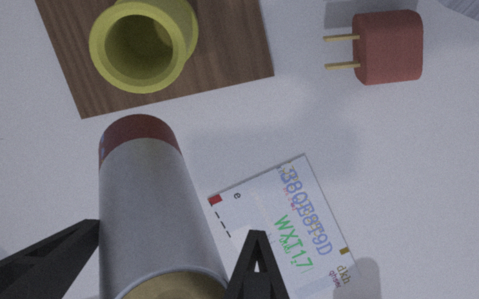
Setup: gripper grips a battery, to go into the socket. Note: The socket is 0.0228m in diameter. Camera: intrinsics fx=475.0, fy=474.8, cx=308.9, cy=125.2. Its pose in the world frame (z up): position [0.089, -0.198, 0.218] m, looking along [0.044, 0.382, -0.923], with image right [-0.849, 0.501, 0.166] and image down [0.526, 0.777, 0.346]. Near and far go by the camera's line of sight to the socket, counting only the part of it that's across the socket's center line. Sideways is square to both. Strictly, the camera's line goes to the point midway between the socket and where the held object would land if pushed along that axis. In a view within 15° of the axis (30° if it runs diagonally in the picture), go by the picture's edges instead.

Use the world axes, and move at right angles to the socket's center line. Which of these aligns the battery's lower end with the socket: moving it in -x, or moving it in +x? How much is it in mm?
-x, 7.3 mm

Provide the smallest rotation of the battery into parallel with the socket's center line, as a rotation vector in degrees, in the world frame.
[8, 10, 0]

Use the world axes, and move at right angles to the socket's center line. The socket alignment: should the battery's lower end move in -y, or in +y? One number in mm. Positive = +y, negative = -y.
-19.9

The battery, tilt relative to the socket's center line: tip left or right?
Left

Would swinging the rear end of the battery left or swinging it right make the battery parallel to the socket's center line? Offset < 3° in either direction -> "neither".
Left

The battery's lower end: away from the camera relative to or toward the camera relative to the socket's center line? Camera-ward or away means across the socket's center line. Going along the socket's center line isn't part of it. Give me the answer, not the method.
Away

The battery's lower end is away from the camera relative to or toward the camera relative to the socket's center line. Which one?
Away

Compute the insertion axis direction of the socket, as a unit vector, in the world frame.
[0.00, 0.00, -1.00]

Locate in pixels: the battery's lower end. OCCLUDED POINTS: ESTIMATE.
[138, 148]

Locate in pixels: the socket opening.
[138, 48]

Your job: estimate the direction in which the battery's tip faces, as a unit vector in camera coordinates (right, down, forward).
[-0.38, -0.35, 0.85]

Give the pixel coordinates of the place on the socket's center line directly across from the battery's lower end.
[114, 77]

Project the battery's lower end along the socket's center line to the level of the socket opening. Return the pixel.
[156, 106]

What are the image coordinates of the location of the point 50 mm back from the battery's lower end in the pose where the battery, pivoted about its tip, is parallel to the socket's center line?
[94, 252]
